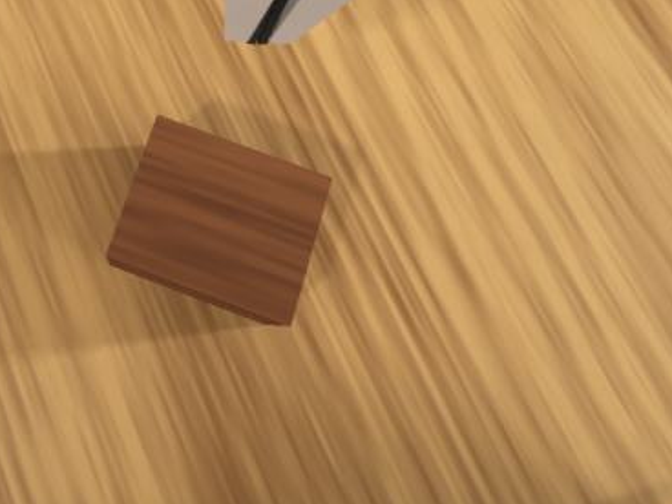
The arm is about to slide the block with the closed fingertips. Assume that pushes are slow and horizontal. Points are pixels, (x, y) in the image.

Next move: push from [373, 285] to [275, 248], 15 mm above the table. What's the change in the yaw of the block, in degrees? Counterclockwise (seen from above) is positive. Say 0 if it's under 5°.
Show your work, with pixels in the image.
In the image, it goes mostly left.
The center of mass is at [213, 224].
The push's line passes through the center of mass.
Pushing left, through the center of mass, slides it with almost no turn.
Answer: 0
